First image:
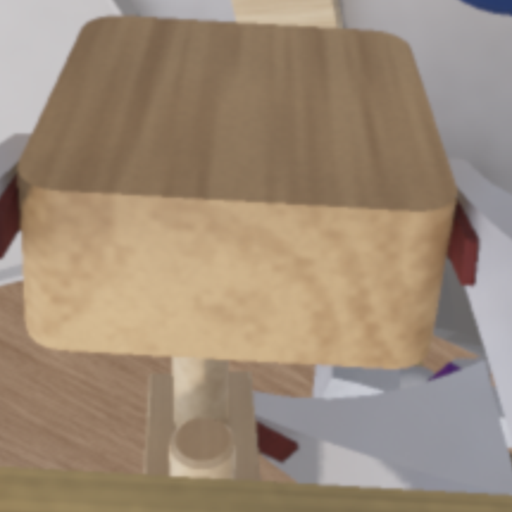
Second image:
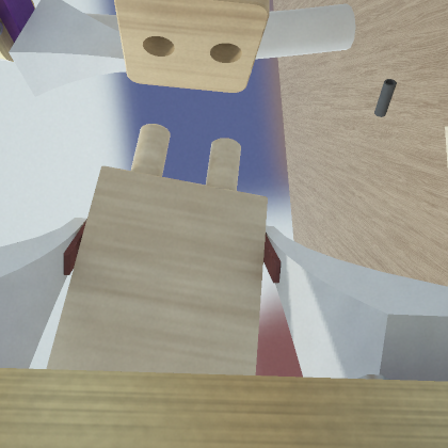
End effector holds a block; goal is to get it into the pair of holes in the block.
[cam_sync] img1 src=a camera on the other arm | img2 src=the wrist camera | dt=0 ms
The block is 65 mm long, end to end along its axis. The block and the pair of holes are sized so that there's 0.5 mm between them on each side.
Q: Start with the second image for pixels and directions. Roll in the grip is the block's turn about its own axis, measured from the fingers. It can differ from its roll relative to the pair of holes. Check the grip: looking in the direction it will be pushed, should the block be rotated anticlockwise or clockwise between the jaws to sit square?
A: It should be rotated anticlockwise between the jaws.
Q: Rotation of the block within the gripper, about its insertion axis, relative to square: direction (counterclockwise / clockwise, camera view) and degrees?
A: clockwise, 5°
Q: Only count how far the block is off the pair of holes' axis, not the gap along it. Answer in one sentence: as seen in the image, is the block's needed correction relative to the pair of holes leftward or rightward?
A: Its needed correction is leftward.
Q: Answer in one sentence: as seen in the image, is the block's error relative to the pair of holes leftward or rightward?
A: Its error is rightward.
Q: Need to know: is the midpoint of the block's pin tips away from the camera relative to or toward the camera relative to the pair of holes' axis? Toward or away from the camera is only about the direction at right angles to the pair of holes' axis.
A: away
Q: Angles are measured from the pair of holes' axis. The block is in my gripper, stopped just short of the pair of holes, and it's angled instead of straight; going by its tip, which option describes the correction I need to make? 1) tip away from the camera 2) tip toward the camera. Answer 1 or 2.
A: 2
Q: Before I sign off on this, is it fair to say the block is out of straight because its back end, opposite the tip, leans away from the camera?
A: No
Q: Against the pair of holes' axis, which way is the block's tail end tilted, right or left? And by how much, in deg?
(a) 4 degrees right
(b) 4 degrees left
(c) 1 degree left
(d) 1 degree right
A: b
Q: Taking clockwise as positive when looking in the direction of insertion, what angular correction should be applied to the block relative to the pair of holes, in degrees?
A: -5°
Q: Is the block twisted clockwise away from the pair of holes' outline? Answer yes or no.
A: Yes
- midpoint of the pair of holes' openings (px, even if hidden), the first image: (237, 232)
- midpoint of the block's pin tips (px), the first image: (201, 380)
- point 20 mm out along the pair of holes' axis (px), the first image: (229, 368)
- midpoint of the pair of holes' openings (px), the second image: (192, 50)
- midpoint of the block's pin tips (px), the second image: (191, 137)
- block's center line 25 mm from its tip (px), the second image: (174, 234)
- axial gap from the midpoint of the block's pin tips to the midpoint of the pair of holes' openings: 24.2 mm
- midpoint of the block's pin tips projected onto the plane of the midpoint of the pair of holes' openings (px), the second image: (198, 58)
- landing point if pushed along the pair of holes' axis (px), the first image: (209, 219)
